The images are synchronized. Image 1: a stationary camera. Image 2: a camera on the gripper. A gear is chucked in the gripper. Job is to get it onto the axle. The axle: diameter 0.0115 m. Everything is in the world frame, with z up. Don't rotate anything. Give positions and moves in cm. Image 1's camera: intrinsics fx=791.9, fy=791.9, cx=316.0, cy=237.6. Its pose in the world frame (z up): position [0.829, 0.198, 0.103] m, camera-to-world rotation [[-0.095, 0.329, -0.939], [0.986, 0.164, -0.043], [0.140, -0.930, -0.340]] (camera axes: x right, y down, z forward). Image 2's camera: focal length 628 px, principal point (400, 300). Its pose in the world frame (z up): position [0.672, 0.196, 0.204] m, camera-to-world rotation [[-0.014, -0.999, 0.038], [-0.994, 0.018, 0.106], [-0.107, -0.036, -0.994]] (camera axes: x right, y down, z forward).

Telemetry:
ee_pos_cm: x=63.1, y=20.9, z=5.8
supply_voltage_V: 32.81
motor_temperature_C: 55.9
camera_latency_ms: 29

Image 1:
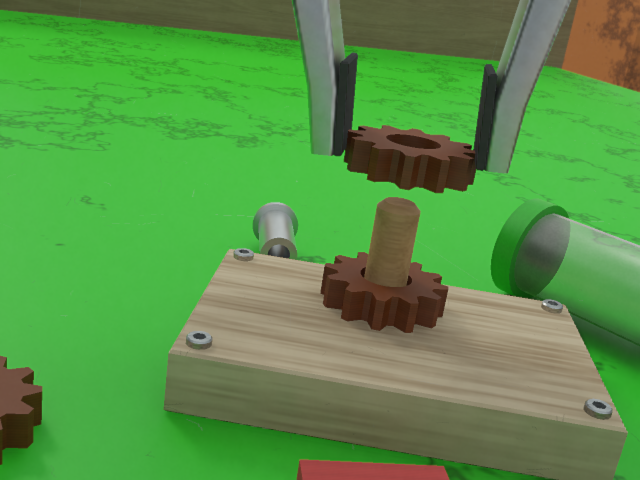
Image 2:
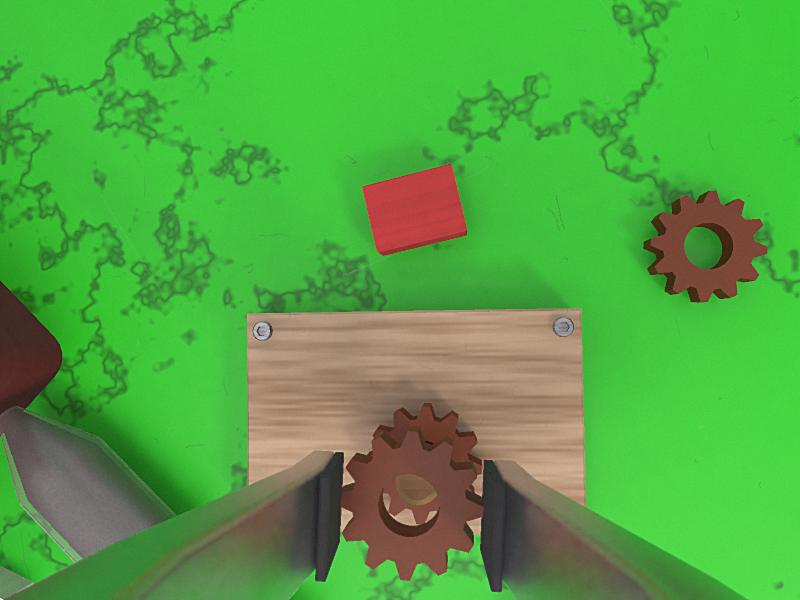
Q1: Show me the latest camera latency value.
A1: 29 ms
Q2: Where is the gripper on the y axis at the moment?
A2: 20.9 cm
